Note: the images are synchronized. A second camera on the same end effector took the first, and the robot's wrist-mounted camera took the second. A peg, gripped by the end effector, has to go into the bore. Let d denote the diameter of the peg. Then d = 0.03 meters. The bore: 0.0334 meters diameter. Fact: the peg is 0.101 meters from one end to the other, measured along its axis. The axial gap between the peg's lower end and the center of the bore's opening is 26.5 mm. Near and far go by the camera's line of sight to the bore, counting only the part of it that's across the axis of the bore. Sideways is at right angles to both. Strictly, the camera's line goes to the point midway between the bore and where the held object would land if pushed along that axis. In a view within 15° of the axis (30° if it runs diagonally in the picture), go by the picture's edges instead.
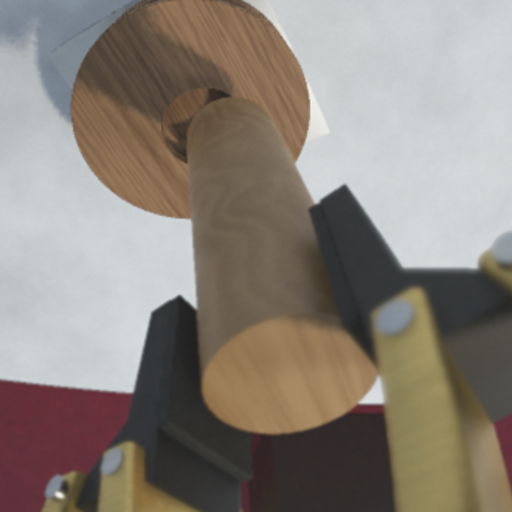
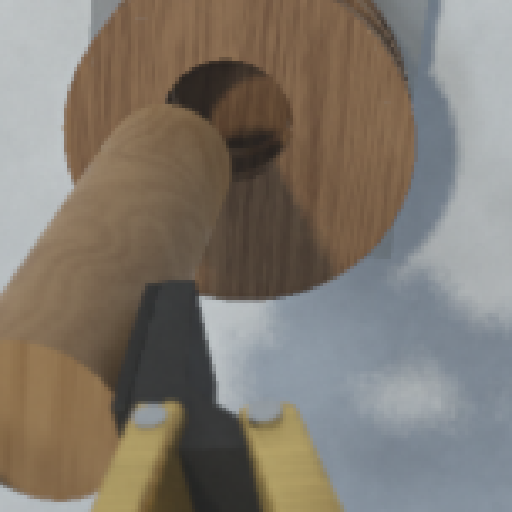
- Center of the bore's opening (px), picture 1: (205, 129)
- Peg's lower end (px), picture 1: (232, 140)
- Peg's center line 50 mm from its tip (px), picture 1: (253, 217)
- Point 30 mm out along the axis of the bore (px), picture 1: (204, 163)
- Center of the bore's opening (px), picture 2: (227, 122)
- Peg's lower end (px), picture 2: (168, 165)
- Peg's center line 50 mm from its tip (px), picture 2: (114, 266)
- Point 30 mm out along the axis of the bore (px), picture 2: (214, 169)
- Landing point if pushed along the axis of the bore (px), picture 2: (183, 124)
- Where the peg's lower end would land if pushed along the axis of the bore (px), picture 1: (229, 112)
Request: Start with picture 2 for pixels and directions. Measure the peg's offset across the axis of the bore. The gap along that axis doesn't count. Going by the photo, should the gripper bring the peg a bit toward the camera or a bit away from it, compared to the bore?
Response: A bit toward the camera, 4 mm.
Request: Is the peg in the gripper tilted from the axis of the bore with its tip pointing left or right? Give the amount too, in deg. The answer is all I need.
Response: Right, 4 deg
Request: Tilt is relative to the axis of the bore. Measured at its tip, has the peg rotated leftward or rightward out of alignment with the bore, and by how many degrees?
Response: Rightward, 4°
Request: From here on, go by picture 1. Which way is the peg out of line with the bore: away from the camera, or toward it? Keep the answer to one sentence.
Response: It is out of line toward the camera.
